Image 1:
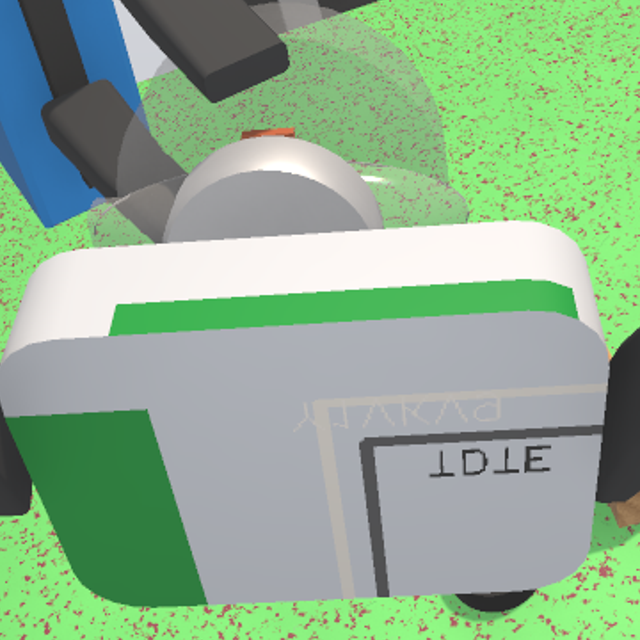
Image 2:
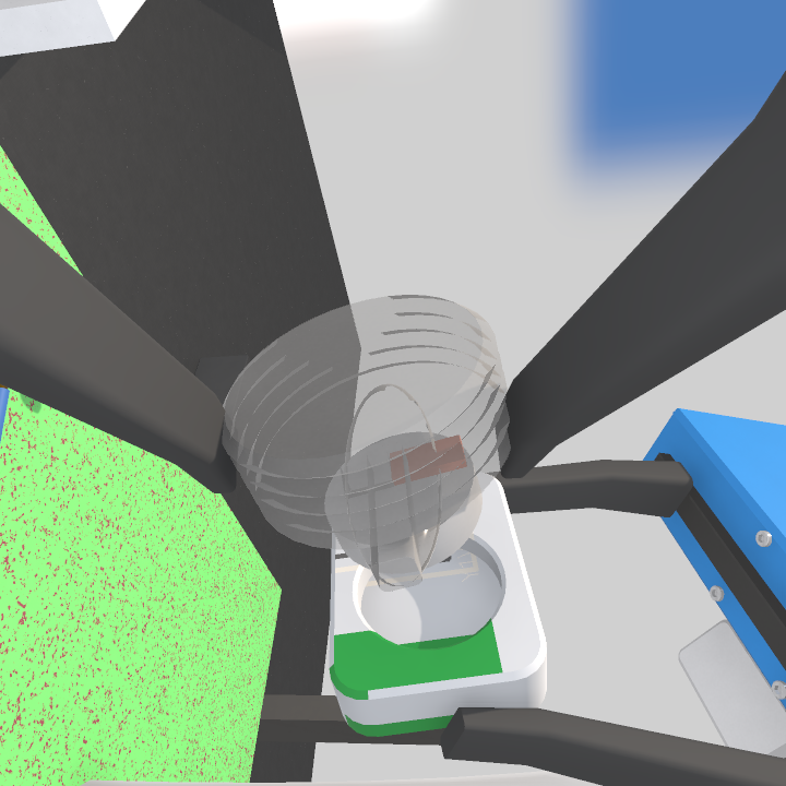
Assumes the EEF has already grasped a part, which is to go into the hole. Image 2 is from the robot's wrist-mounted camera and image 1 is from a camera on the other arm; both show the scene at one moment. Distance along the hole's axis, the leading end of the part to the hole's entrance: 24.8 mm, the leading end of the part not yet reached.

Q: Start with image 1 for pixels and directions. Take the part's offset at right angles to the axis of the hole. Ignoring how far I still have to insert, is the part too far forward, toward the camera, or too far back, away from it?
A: It's too far back.

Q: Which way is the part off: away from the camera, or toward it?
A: away

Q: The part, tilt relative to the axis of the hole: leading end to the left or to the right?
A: left

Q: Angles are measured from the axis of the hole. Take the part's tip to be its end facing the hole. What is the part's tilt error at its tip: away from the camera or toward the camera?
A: The tip is off by 8.7° toward the camera.

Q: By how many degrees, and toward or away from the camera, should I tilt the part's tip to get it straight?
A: 8.7 degrees, away from the camera.
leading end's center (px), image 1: [272, 268]
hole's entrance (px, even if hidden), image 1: [276, 383]
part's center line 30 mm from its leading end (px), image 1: [287, 178]
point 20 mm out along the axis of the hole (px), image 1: [284, 281]
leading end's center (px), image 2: [410, 515]
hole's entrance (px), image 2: [428, 581]
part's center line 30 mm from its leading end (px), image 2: [367, 407]
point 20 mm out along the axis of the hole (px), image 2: [418, 522]
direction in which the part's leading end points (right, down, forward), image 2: [0.29, 0.78, 0.56]
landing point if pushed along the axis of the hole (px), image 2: [423, 589]
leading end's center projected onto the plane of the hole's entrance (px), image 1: [260, 392]
